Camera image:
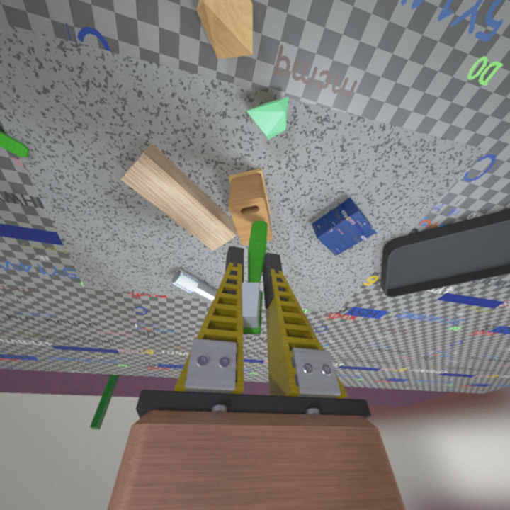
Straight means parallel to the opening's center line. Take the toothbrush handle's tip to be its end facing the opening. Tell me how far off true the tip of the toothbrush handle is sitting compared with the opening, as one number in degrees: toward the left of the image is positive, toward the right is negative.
-6°

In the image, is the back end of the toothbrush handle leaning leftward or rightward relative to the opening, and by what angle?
Leftward, 6°

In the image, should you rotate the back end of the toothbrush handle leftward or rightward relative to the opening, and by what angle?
Rightward, 6°

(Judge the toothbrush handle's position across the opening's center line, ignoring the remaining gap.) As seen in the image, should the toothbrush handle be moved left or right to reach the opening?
Left

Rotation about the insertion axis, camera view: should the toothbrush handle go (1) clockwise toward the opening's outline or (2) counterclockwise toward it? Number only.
2

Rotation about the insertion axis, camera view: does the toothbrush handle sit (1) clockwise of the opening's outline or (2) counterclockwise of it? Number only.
1

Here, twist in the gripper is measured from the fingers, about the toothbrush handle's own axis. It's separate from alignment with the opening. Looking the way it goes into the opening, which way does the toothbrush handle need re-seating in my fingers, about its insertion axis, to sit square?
Clockwise

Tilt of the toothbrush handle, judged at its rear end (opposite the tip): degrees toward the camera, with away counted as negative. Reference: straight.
5°

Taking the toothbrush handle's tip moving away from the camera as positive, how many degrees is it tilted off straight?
5°

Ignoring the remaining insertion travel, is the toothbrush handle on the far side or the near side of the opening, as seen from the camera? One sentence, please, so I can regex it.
It is on the far side.

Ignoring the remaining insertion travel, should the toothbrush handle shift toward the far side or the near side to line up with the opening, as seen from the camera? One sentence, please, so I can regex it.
It should shift toward the near side.
